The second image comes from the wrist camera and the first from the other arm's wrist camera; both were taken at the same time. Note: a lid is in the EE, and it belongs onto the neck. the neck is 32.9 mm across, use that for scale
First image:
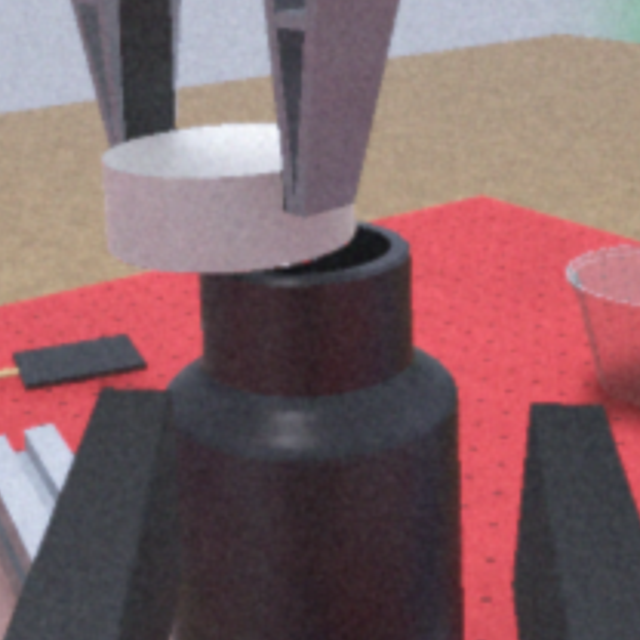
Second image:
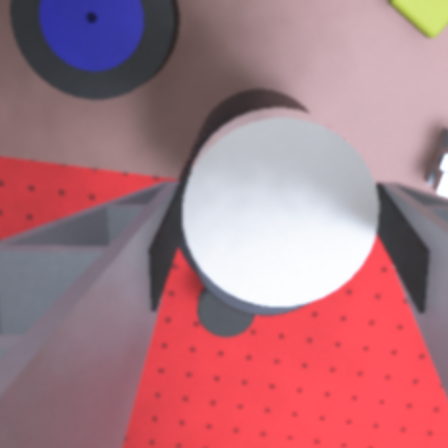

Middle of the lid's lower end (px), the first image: x=232, y=236
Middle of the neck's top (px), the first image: x=304, y=246
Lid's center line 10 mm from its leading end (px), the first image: x=228, y=169
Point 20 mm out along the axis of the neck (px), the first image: x=299, y=117
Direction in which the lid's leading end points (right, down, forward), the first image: [0.05, 0.99, 0.10]
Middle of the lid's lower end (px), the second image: x=276, y=197
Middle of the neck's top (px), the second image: x=266, y=247
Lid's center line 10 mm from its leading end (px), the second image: x=279, y=211
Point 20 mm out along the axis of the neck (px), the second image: x=268, y=283
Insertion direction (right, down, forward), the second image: [0.01, -0.28, 0.96]
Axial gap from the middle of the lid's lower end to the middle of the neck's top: 4 mm
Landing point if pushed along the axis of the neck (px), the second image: x=276, y=192
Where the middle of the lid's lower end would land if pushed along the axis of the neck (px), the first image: x=233, y=262
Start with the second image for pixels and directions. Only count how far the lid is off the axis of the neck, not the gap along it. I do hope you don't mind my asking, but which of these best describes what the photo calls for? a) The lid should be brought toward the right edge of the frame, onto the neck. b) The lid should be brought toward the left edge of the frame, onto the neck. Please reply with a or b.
b
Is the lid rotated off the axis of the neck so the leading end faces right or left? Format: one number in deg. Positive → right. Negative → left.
-1
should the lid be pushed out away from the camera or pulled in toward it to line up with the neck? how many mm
pushed out away from the camera, 12 mm
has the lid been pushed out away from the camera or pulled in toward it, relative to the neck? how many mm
pulled in toward the camera, 12 mm
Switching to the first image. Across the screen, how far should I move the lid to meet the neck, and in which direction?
11 mm to the right
